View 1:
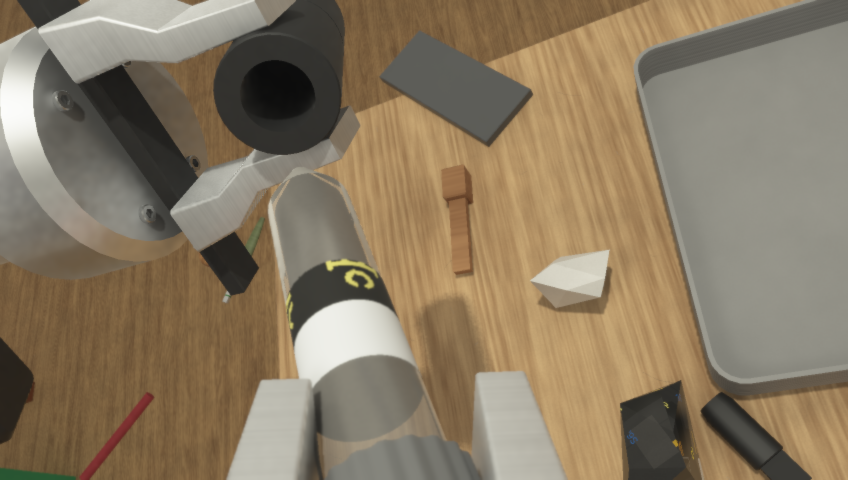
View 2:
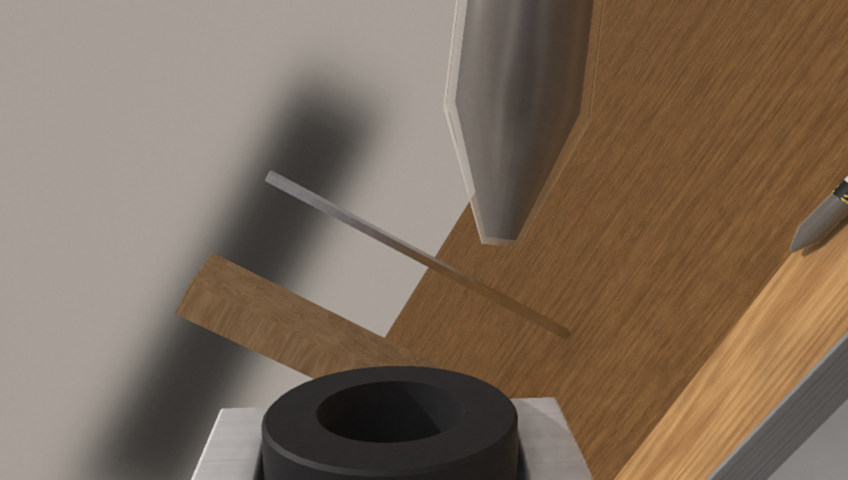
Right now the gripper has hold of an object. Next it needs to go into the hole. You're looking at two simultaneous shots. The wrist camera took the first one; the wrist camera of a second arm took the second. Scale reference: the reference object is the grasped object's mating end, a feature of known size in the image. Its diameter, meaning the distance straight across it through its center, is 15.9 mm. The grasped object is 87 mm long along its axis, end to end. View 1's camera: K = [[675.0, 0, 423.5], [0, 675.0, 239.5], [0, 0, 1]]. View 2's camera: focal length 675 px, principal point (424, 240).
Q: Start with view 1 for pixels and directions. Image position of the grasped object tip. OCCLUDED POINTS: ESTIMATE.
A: (300, 175)
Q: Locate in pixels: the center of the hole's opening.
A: (277, 97)
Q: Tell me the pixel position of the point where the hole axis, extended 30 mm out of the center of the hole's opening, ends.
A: (262, 148)
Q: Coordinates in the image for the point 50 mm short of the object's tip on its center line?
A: (345, 329)
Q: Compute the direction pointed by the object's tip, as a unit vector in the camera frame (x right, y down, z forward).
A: [-0.28, -0.54, 0.79]
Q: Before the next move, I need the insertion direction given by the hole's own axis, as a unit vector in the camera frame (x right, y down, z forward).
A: [-0.09, -0.50, 0.86]
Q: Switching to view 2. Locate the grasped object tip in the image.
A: (499, 245)
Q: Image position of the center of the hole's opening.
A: (390, 408)
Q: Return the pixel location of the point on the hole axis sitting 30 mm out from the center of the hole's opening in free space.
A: (385, 137)
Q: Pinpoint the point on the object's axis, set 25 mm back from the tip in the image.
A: (527, 16)
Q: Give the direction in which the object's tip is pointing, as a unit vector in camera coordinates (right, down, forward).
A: [-0.12, 0.99, 0.01]
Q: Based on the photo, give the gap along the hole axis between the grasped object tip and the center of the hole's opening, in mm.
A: 18.2 mm
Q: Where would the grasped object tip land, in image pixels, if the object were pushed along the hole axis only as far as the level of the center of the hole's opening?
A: (498, 403)
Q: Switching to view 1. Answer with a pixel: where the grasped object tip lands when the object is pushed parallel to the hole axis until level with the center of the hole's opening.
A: (305, 142)
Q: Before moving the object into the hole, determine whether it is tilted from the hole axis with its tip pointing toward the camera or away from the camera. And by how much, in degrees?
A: 0 deg
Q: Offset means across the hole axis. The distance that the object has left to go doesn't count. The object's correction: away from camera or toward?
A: Toward the camera.
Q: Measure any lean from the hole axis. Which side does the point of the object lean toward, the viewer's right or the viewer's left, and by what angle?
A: The viewer's left, 12°
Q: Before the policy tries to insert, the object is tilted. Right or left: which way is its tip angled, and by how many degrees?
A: Left, 12 degrees
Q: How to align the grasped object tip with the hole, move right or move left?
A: Left
